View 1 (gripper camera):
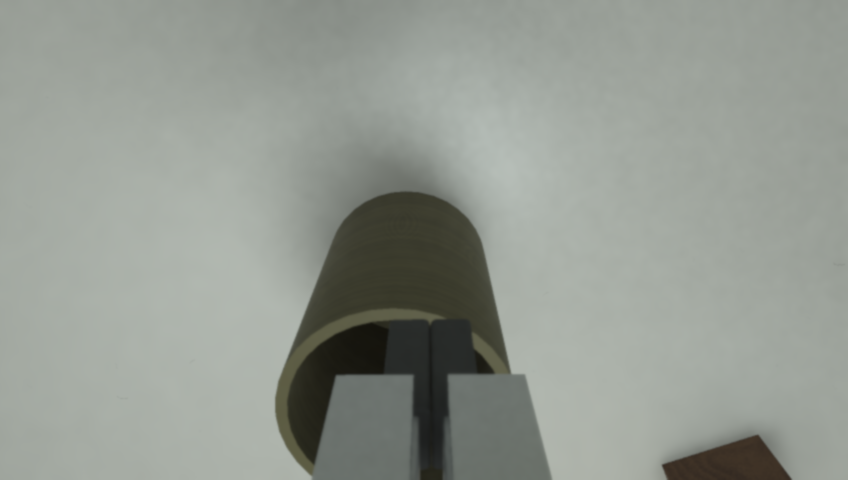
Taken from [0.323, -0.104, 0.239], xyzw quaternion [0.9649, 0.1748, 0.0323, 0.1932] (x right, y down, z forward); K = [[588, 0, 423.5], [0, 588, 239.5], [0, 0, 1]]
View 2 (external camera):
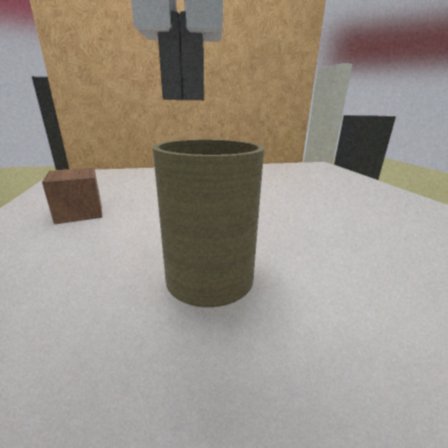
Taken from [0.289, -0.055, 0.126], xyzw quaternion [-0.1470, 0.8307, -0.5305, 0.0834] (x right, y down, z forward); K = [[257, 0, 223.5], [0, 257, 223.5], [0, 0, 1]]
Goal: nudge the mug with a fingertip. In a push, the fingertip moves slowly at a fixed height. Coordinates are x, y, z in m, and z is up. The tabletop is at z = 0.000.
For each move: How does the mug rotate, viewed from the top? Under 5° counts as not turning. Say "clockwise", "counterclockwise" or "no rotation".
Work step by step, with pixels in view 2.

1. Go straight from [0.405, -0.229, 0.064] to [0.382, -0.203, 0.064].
Center of mass: [206, 222]
Path: [159, 186] to [166, 200]
Looking along the push, its line passes 0.027 m right of the center of mass.
Pushing on the right turns it counterclockwise.
Answer: counterclockwise
